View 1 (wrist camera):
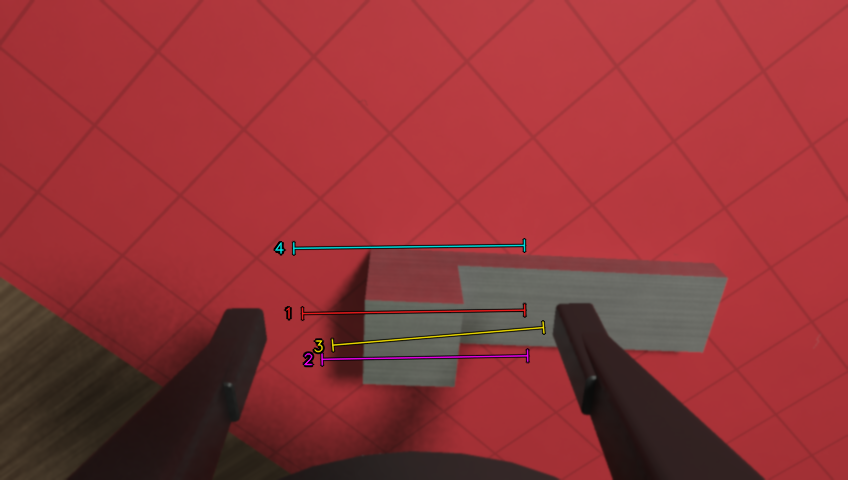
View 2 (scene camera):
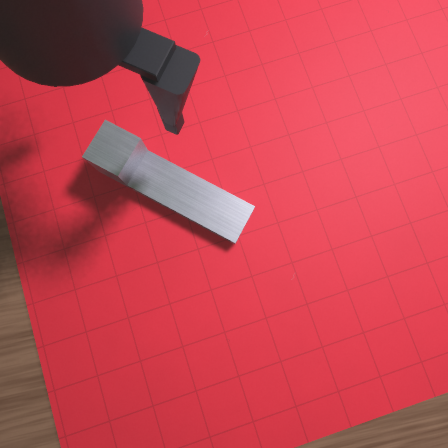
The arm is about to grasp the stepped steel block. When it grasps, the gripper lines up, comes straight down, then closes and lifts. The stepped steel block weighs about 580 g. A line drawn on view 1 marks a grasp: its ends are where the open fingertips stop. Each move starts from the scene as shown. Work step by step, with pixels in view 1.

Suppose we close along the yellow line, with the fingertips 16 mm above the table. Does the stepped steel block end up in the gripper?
Open fingertips: [332, 345] and [543, 327]
Way in: clear.
The fingers overlap it by 21 mm from their tips.
Width at the pads: 32 mm
Once gripped, the pads press on it head-on.
Weight: about 580 g
Center of mass: [497, 308], 37 mm horizontally from the middle of where it's gripped
The pads can hold that.
Answer: Yes

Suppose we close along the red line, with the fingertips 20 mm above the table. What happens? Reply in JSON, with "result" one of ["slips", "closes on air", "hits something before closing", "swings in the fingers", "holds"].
Open fingertips: [302, 313] and [524, 310]
Way in: clear.
The fingers overlap it by 16 mm from their tips.
Width at the pads: 31 mm
Once gripped, the pads press on it head-on.
Weight: about 580 g
Center of mass: [497, 308], 31 mm horizontally from the middle of where it's gripped
The pads can hold that.
Answer: {"result": "holds"}
